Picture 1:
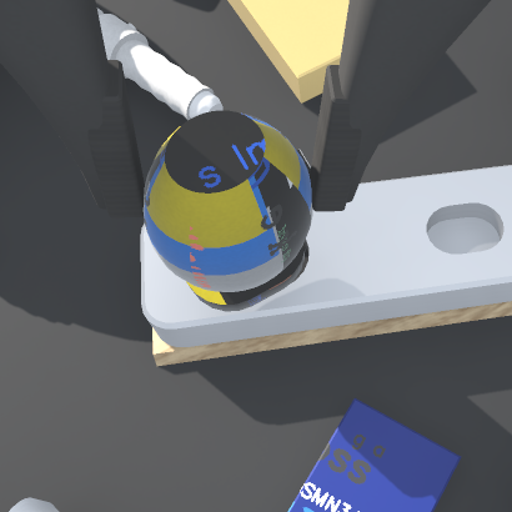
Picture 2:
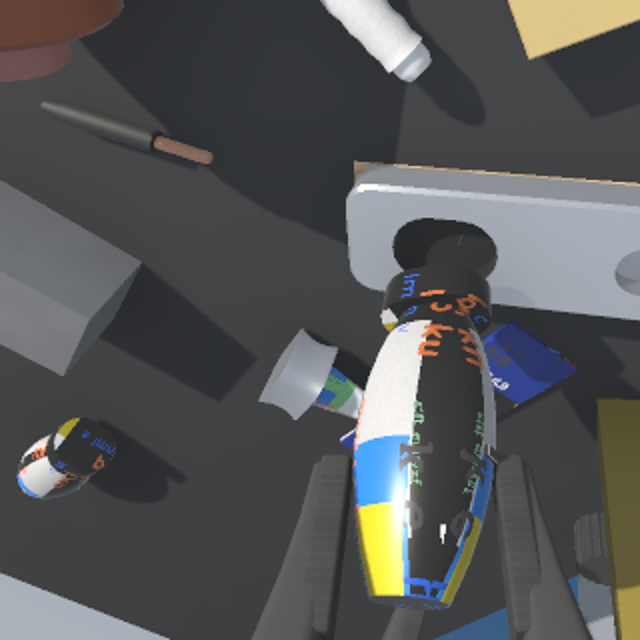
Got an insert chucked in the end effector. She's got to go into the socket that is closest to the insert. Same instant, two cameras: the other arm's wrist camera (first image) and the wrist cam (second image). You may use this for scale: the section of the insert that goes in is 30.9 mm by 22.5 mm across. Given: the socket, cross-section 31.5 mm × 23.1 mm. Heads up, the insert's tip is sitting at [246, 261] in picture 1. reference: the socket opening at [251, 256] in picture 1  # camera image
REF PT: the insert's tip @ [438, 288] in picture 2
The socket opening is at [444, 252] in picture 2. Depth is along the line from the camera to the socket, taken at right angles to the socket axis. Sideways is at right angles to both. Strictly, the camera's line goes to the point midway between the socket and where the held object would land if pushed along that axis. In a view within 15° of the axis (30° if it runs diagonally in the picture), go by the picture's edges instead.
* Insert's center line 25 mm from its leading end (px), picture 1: [239, 235]
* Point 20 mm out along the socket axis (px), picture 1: [238, 216]
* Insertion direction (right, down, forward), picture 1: [-0.03, 0.44, 0.90]
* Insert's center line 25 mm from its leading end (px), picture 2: [430, 368]
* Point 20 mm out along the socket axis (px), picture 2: [433, 295]
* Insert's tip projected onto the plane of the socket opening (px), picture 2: [442, 270]
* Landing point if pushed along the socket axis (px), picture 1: [251, 277]
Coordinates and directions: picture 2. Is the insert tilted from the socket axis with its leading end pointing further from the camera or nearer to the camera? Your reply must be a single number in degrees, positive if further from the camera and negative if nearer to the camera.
-15
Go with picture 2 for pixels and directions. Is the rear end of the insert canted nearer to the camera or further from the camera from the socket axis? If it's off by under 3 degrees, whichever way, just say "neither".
Further
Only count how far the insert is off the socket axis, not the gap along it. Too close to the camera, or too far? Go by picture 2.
Too far.
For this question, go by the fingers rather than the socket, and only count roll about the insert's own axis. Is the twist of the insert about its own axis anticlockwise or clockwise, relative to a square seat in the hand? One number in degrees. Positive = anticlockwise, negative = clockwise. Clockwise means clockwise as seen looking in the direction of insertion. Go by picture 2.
25
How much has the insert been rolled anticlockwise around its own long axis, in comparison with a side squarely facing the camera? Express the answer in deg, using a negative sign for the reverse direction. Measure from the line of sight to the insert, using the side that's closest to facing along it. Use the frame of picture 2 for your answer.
27
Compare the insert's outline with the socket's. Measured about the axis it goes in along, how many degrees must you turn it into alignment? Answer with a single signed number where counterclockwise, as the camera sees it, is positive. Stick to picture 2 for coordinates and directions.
-23 degrees
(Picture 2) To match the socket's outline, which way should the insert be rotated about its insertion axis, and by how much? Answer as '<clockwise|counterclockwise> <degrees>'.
clockwise 23
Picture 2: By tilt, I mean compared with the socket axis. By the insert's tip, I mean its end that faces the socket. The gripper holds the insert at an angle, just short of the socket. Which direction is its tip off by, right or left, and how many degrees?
Left, 7 degrees
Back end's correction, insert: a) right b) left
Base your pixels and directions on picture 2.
b
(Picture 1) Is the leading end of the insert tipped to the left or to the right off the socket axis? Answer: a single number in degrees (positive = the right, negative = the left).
-1
